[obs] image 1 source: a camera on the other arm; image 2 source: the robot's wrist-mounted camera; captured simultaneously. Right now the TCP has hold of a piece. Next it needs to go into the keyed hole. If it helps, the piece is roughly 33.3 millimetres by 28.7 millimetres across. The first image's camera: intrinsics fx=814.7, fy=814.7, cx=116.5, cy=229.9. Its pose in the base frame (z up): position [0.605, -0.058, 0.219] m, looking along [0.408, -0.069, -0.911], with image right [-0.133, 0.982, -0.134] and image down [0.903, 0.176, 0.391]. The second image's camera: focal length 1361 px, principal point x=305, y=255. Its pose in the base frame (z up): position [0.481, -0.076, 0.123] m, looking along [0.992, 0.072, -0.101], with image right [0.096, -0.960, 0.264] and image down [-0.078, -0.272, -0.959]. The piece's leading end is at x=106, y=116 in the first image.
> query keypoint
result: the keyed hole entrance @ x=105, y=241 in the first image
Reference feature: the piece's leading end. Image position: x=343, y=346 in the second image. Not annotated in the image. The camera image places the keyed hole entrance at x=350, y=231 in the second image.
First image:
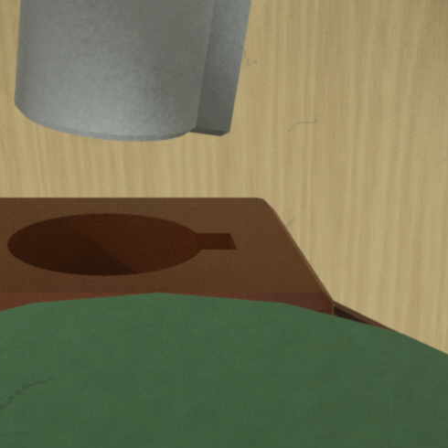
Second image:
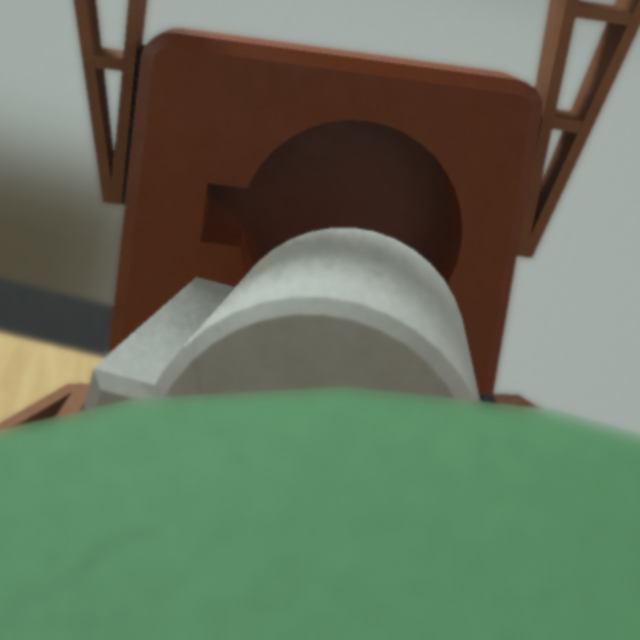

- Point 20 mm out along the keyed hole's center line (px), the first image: x=104, y=106
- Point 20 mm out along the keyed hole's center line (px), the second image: x=359, y=264
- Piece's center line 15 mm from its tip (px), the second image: x=337, y=373
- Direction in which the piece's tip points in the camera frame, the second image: [0.08, -0.12, 0.99]
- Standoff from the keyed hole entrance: 17 mm
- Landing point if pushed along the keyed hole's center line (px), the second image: x=337, y=312
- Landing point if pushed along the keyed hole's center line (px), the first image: x=107, y=219
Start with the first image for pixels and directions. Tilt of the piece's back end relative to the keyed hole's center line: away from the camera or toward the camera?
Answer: Toward
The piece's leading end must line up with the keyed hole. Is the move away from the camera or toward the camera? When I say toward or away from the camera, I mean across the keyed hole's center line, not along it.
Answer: Toward
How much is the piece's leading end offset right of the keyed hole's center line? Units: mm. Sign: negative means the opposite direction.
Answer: 0
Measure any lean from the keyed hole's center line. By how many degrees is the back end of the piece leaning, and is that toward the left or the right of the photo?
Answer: 6.1°, toward the right.
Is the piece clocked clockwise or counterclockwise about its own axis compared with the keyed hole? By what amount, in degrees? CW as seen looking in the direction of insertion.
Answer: Clockwise, 6.6°
